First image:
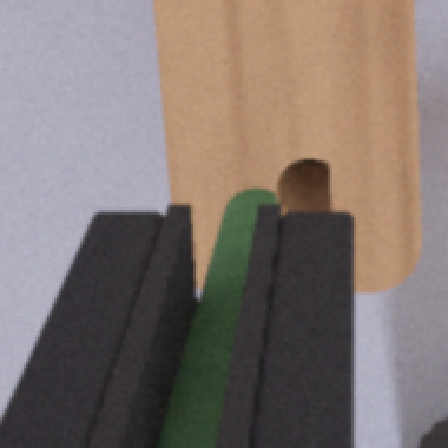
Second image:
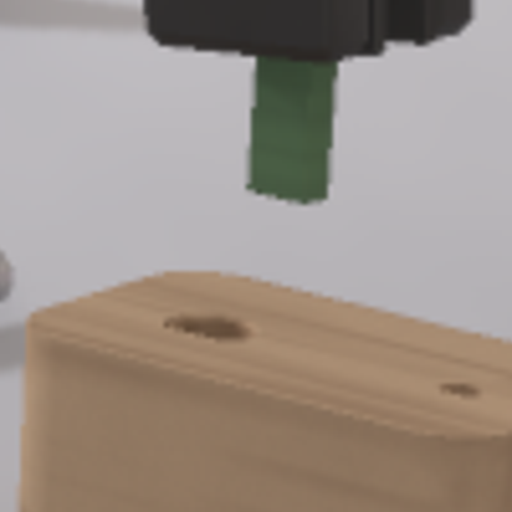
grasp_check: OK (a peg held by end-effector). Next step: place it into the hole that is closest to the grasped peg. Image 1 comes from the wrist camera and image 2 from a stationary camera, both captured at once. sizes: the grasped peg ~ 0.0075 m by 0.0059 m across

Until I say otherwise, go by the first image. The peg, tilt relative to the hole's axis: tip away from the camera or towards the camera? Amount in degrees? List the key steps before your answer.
If it were straight, the peg would be seen about 33° from end-on
It's seen about 33° from end-on
Its tail end leans 33 - 33 = 0°
=> 0°
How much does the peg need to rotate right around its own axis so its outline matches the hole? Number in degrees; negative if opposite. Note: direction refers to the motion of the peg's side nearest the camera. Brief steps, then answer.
Across its tip, its midline runs from (230,218) to (284,218)
Matched to the hole, that would run from (230,219) to (284,217)
So it's rolled about 2° right
=> -2
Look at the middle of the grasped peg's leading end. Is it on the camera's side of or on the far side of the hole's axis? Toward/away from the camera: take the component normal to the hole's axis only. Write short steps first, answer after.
The first image: tip at (257,218), hole at (309,190)
The second image: tip at (287,194), hole at (211,327)
Let g be the gap along the axis, d the offset away from the first image's camera, and s the offset to the right in the first image
s ≈ -5.5 mm
In the first image it looks 3.5 mm out along the axis: 0.51 g + 0.86 d + 0.04 s = 3.5
In the second image it looks 12.6 mm out along the axis: 0.96 g + 0.19 d - 0.19 s = 12.6
Solving: g = 12.7 mm, d = -3.2 mm
=> Camera's side
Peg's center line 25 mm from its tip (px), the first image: (220,392)
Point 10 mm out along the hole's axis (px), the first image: (304,237)
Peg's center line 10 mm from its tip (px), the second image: (294,86)
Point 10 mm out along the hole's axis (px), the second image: (218,222)
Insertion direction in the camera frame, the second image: [-0.07, 0.92, 0.40]
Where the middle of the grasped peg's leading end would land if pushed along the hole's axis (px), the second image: (277,327)
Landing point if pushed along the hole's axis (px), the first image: (269,160)
